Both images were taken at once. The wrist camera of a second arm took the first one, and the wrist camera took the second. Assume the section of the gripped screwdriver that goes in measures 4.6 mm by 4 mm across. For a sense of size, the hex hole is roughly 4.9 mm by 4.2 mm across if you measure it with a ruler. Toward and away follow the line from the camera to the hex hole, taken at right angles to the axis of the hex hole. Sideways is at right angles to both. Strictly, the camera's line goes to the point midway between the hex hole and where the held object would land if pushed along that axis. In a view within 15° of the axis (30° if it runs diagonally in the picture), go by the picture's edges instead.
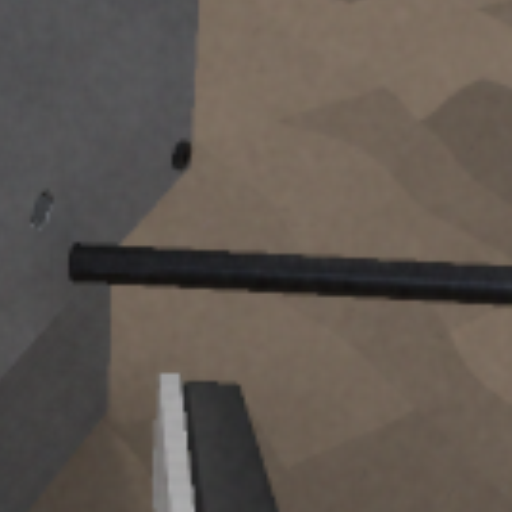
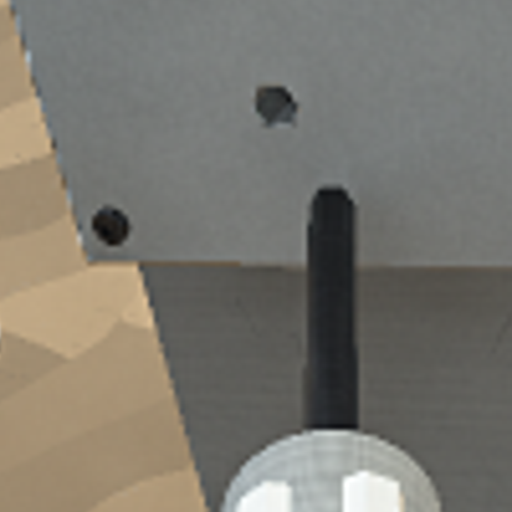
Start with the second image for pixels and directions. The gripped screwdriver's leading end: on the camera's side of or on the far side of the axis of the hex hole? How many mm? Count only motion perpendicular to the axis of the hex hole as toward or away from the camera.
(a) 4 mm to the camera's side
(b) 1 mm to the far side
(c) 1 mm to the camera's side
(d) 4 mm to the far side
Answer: d

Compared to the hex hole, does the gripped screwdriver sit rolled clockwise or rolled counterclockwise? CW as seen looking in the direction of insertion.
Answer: Clockwise

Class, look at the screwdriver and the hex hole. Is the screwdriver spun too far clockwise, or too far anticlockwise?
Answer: clockwise

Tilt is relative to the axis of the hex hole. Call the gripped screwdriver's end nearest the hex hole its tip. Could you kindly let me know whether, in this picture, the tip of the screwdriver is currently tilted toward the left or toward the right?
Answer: The tip is tilted toward the left.

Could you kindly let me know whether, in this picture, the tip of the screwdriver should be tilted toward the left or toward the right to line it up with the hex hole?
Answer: The tip should be tilted toward the right.

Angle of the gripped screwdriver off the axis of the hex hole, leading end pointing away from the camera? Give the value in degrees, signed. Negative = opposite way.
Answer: 17

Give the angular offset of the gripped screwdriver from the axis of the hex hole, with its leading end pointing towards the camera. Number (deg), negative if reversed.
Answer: -17
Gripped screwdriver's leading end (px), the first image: (70, 262)
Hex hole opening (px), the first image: (42, 210)
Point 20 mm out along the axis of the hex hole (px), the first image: (203, 262)
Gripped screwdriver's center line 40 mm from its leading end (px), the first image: (415, 280)
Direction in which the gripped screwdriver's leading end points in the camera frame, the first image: [-0.99, -0.06, 0.13]
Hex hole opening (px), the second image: (275, 107)
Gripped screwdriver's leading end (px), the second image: (331, 204)
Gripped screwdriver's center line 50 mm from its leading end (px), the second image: (331, 471)
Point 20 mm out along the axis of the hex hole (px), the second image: (191, 208)
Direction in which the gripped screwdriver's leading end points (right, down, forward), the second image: [0.00, -0.65, 0.76]
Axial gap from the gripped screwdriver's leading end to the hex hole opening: 1 mm
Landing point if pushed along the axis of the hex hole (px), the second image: (335, 198)
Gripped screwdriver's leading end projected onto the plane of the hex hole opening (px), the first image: (62, 259)

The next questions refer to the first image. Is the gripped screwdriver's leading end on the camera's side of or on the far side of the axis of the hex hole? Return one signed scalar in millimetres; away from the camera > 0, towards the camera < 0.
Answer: 10
